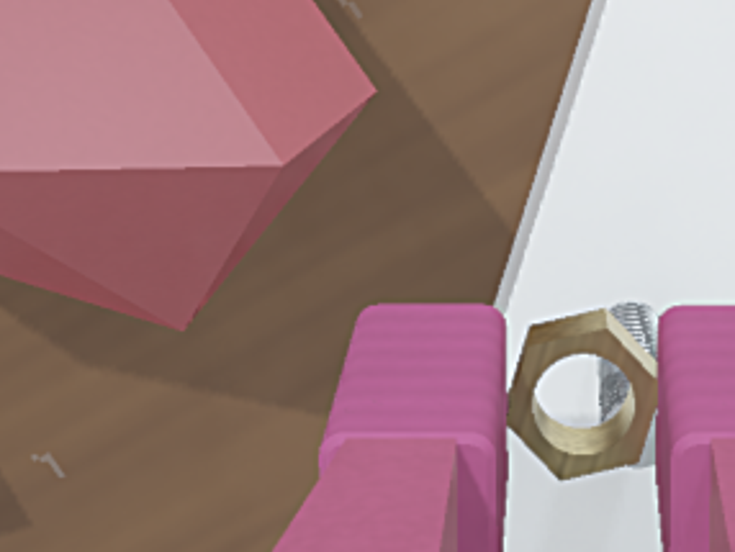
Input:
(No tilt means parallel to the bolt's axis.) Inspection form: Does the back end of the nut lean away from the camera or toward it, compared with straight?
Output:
The back end leans 9° toward the camera.
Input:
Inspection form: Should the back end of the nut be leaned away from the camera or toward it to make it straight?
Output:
The back end should be leaned 9° away from the camera.
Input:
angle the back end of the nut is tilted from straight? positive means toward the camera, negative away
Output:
+9°
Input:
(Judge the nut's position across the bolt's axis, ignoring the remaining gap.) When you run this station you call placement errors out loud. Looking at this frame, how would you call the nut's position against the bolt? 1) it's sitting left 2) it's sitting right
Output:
1
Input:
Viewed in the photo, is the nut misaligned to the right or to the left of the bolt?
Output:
Left
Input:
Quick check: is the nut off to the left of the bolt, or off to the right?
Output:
It's off to the left.
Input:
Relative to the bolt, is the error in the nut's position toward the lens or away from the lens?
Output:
Toward the lens
